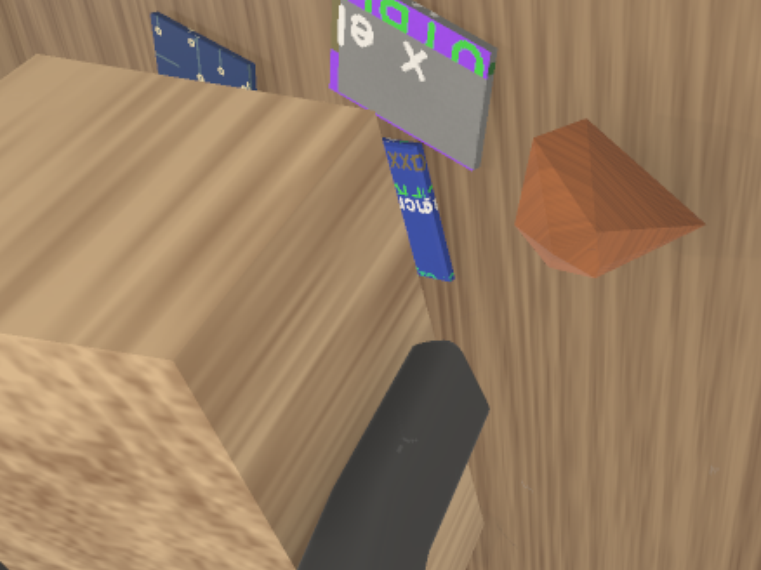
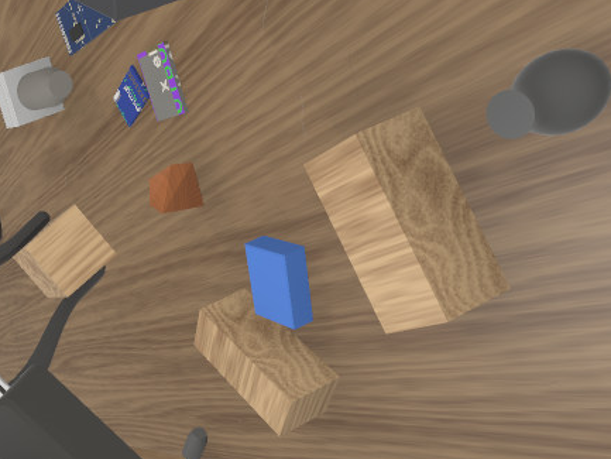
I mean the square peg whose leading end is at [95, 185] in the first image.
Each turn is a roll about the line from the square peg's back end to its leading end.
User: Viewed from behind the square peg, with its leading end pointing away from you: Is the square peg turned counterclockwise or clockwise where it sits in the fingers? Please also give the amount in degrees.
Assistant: counterclockwise, 5°
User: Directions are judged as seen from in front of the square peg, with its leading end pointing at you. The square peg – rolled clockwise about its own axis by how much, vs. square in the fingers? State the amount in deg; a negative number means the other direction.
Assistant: 5
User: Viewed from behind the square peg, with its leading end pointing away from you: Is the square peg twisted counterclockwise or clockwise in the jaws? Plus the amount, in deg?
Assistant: counterclockwise, 5°
